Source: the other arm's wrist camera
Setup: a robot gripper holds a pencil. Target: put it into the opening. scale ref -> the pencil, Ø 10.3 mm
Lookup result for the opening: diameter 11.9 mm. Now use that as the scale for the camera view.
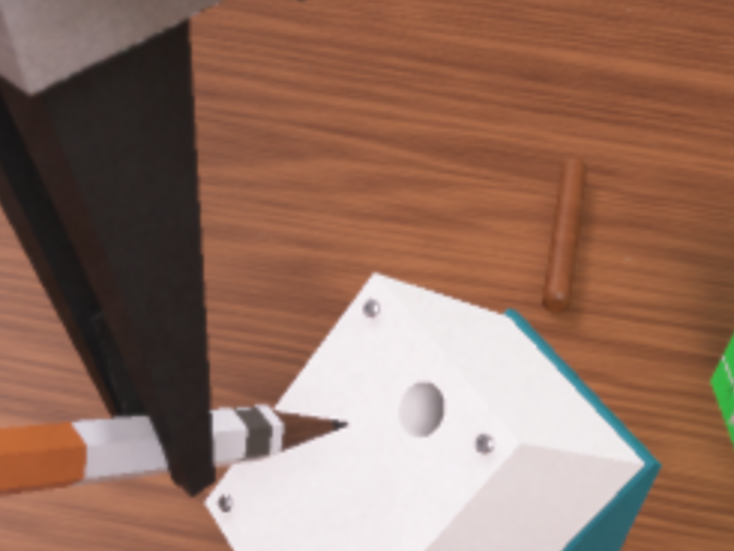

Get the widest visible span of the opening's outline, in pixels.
57 px
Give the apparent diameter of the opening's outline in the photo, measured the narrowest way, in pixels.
46 px
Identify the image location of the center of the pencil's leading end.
[346, 424]
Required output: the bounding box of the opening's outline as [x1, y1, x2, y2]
[398, 381, 445, 437]
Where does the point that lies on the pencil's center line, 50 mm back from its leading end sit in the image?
[142, 446]
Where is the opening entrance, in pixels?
[421, 409]
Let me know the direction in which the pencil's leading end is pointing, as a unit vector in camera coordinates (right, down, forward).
[0.69, -0.10, 0.72]
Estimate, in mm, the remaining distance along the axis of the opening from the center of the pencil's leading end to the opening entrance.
20.1 mm
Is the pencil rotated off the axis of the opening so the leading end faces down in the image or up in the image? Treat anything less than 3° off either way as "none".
up
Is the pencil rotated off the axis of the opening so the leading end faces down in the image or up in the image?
up
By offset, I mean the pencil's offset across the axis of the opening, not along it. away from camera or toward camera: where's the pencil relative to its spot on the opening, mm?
away from camera, 2.2 mm
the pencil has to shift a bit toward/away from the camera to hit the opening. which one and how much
toward, 2.2 mm
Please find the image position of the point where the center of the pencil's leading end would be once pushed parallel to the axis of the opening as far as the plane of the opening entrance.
[408, 433]
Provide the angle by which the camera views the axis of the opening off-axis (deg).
37°
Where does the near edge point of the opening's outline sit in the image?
[444, 413]
